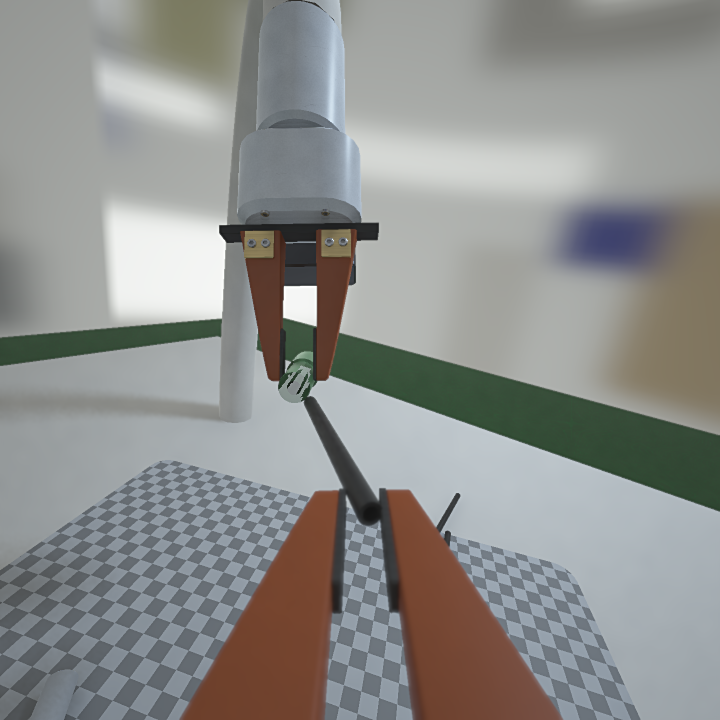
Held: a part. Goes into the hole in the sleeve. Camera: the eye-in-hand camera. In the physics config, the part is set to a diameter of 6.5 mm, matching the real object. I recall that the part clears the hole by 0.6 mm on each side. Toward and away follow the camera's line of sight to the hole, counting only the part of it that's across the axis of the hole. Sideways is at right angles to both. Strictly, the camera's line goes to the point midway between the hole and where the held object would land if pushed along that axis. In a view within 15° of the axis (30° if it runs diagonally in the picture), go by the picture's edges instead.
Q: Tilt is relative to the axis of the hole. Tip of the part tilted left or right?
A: Left
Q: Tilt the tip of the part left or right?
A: Right
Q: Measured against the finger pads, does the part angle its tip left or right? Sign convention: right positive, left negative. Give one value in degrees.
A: -16
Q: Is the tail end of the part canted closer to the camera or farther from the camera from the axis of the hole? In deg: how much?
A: closer, 10°
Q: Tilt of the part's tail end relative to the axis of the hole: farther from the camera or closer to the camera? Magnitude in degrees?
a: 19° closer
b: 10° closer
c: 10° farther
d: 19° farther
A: b
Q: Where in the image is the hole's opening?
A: [294, 387]
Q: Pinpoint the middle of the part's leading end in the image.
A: [310, 402]
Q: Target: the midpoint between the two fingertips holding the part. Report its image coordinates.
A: [362, 499]
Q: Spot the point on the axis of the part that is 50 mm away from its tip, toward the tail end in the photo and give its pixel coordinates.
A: [330, 440]
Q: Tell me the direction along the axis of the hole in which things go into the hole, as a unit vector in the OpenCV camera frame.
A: [0.00, -0.20, 0.98]
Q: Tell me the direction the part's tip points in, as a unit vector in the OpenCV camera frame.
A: [-0.28, -0.16, 0.95]
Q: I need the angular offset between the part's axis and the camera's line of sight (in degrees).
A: 18°
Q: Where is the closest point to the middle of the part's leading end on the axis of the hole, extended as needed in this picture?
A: [290, 393]
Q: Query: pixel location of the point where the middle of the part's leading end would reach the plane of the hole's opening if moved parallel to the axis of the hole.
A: [312, 396]
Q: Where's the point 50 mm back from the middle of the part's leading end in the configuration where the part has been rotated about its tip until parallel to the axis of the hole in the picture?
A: [291, 447]
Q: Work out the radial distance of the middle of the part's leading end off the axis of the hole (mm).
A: 10.7 mm
